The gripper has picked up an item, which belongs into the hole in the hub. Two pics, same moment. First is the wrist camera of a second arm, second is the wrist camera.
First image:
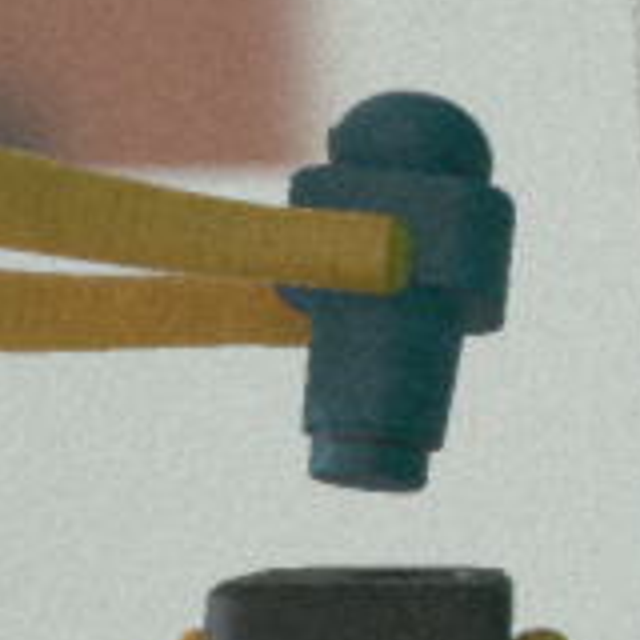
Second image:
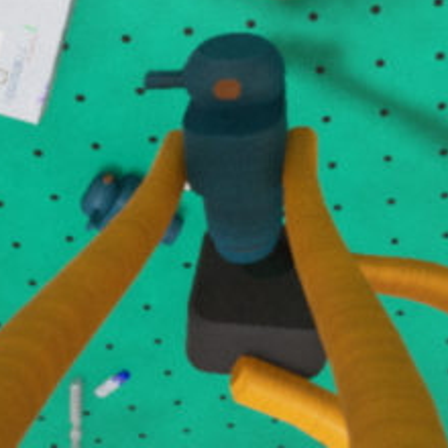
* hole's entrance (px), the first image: (413, 574)
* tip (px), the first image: (366, 483)
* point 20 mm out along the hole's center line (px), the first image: (415, 416)
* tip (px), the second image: (246, 240)
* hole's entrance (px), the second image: (266, 253)
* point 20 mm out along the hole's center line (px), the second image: (272, 196)
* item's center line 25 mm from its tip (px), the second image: (240, 155)
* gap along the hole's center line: 12 mm
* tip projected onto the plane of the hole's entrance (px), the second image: (243, 273)
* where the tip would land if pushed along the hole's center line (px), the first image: (364, 571)
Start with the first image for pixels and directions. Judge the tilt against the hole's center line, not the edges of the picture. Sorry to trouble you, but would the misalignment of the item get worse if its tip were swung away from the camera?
No
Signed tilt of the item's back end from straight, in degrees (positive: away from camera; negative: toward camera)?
+7.5°
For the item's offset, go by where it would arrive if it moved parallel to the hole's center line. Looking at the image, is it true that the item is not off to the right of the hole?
Yes
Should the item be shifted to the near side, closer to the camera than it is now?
Yes
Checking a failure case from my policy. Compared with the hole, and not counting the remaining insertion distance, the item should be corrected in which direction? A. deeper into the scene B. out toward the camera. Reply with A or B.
B
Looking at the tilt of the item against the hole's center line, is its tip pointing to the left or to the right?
left
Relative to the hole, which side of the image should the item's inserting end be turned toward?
Right
